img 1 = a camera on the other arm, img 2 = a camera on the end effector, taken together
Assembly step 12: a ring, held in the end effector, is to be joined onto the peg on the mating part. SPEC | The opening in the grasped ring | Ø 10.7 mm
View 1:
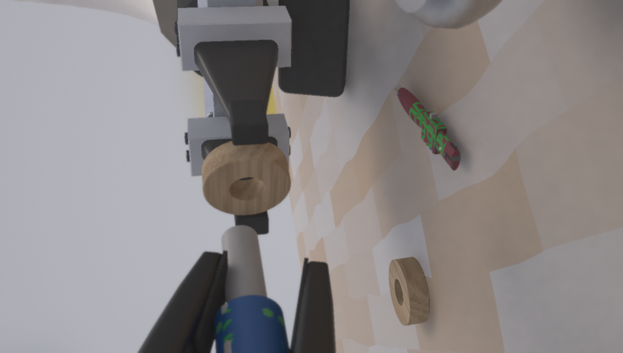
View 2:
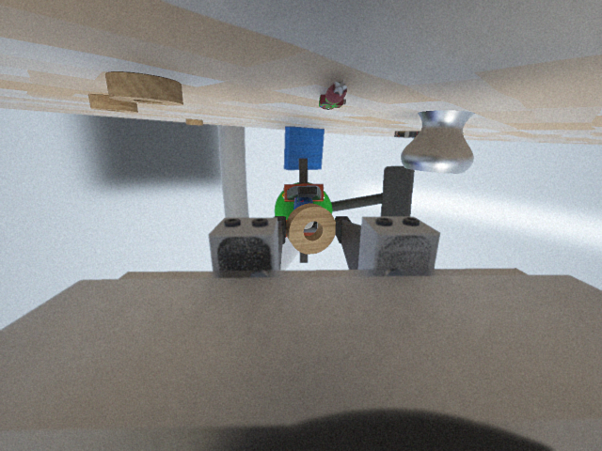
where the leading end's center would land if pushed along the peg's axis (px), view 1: [254, 237]
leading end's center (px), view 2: [308, 226]
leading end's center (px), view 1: [247, 189]
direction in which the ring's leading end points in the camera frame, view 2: [-0.29, -0.28, 0.91]
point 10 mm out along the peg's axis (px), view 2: [306, 226]
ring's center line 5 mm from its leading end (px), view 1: [246, 176]
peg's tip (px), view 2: [305, 221]
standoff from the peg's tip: 22 mm
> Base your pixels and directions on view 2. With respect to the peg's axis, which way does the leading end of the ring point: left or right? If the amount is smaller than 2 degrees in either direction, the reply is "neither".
left
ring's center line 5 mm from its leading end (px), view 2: [311, 229]
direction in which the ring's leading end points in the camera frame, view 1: [0.15, 0.76, -0.64]
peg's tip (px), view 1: [239, 239]
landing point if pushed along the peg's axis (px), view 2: [306, 215]
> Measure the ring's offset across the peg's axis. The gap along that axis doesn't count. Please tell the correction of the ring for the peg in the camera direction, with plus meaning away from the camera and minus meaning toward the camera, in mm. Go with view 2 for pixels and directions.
+4 mm
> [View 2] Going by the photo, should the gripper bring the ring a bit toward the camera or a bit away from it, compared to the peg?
A bit away from the camera, 4 mm.
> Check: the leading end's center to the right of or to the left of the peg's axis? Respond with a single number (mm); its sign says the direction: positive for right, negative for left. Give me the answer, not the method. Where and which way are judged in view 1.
4
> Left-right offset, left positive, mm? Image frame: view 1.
-4 mm
